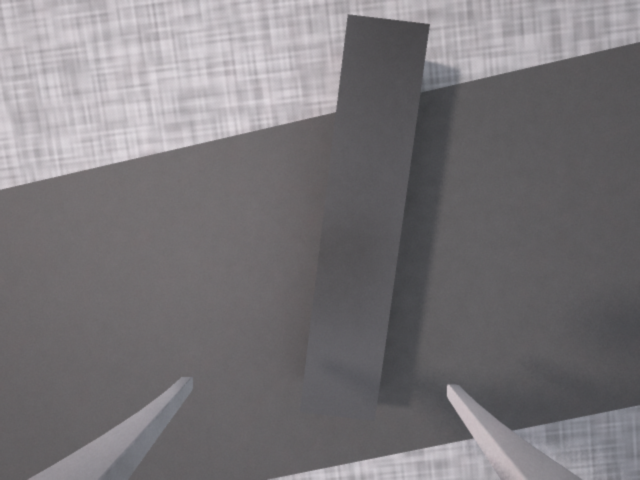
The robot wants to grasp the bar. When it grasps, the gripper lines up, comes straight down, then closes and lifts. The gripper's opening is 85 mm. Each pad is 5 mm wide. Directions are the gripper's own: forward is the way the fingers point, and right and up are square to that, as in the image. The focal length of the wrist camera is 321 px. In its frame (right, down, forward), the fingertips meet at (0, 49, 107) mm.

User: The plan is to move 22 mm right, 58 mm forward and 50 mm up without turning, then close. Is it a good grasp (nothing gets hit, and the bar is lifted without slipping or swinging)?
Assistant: Yes

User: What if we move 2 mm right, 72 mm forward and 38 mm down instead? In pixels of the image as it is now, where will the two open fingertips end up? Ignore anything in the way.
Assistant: (249, 381) and (399, 385)

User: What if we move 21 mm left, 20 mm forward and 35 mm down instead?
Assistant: (161, 439) and (370, 446)
